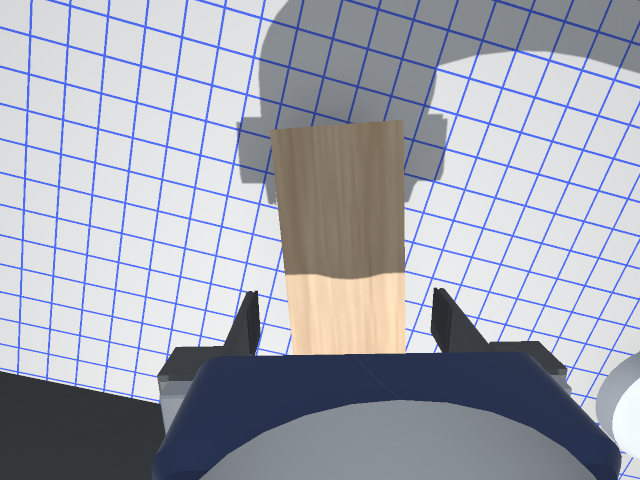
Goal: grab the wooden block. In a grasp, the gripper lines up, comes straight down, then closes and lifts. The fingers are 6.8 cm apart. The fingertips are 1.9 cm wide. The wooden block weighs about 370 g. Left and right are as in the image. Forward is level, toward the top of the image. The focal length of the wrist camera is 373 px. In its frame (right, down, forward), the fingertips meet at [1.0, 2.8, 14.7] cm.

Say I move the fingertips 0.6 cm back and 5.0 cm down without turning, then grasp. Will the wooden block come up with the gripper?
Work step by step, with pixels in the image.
Open fingertips: [273, 277] and [402, 275]
Their height above the table: 5.3 cm
Way in: clear.
The fingers overlap it by 2.5 cm from their tips.
Width at the pads: 5.4 cm
Once gripped, the pads press on it head-on.
Weight: about 370 g
Center of mass: [340, 262], 0.3 cm horizontally from the middle of where it's gripped
The pads can hold that.
Answer: Yes.

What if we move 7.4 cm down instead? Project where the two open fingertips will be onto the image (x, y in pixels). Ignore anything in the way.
[278, 253] and [394, 251]

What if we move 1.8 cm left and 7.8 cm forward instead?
[193, 102] and [396, 99]
